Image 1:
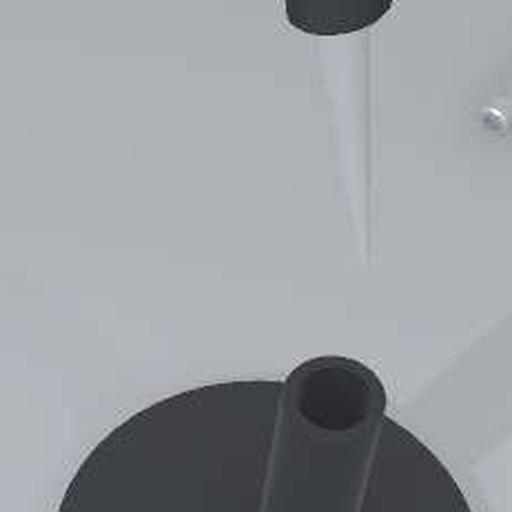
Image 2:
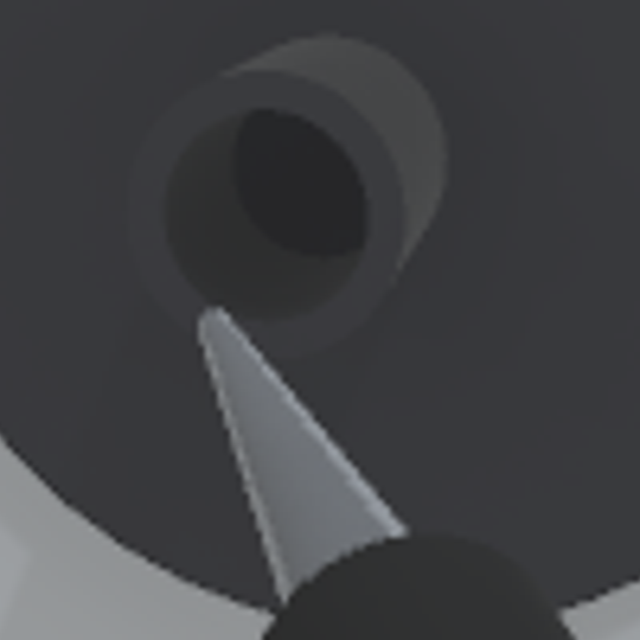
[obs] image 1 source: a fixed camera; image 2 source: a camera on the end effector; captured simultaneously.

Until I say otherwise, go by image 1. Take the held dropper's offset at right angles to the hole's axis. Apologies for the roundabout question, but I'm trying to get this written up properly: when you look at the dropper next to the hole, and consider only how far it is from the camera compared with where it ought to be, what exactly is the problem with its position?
It's too far from the camera
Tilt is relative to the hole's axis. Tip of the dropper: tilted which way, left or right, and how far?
15° to the right
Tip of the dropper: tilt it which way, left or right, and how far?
15° to the left
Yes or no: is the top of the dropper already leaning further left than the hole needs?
yes
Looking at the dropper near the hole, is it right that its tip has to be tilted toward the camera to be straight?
No
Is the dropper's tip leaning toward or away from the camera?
It's leaning toward the camera.
